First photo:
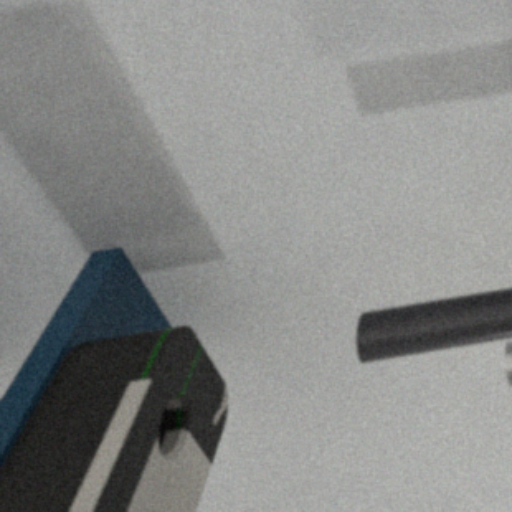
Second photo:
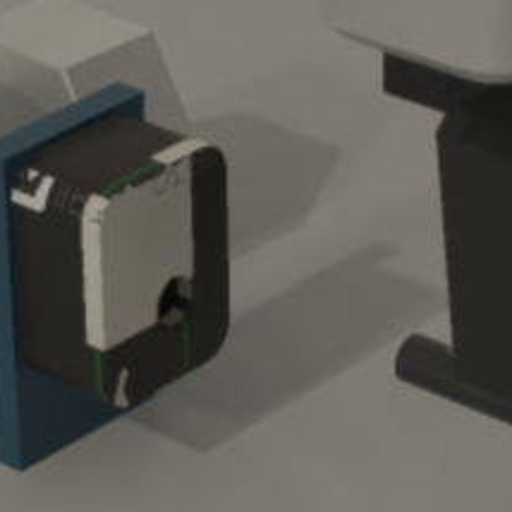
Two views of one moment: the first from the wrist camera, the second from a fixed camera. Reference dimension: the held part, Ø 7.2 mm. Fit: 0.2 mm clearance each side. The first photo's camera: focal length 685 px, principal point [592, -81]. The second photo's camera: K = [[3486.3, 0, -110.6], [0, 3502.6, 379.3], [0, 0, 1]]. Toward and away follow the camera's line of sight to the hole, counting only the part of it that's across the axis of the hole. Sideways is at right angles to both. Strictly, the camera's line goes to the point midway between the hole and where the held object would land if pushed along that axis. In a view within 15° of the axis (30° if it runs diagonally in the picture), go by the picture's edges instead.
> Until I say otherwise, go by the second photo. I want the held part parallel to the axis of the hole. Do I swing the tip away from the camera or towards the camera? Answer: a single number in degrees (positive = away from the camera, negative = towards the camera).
0
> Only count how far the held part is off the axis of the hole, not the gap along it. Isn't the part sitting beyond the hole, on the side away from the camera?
Yes
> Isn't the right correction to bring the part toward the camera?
Yes
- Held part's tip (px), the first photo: [363, 337]
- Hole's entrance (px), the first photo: [175, 425]
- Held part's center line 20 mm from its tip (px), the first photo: [486, 316]
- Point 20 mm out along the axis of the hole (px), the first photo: [296, 404]
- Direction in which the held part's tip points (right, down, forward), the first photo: [-0.99, 0.14, -0.04]
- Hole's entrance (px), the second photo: [178, 302]
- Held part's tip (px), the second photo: [410, 357]
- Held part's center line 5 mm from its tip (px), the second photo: [438, 368]
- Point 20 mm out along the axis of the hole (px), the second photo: [282, 345]
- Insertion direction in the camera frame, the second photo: [-0.69, -0.32, 0.66]
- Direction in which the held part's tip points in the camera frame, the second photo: [-0.69, -0.32, 0.66]
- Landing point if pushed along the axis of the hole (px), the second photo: [231, 285]
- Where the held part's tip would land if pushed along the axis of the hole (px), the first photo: [152, 372]
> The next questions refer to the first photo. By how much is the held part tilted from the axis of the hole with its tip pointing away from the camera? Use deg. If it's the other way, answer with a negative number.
0
